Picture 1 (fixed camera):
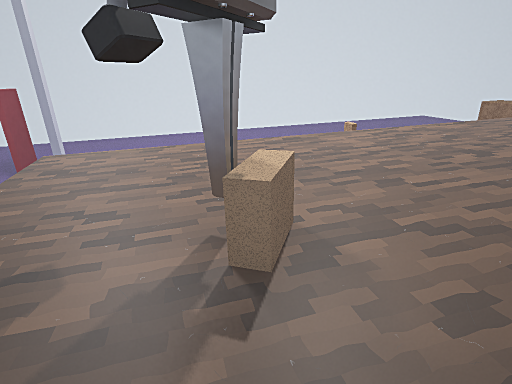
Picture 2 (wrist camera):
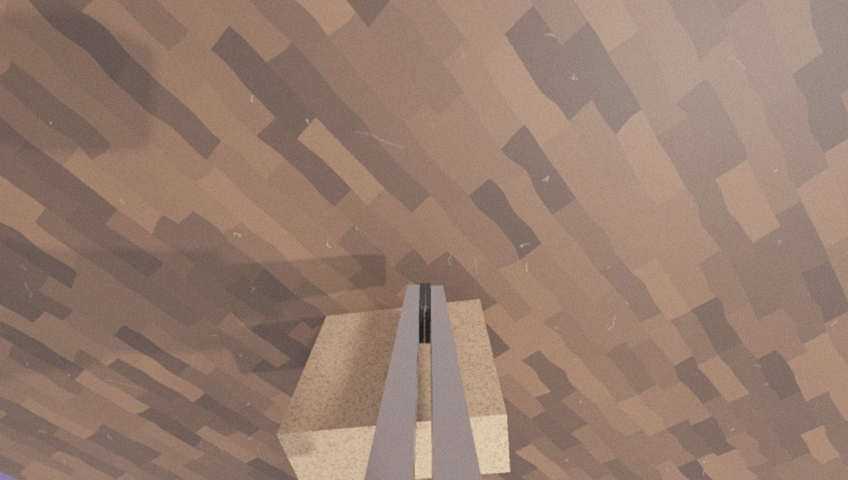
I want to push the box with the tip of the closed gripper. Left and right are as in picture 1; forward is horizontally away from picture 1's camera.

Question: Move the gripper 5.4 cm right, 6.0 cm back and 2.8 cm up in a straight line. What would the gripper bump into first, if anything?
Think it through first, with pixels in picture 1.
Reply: Path of the gripper's tip: (225, 195) to (309, 185)
Height above the table: 2.7 cm to 5.5 cm
After 1.6 cm, a finger hits the box at (250, 156).
Answer: The box
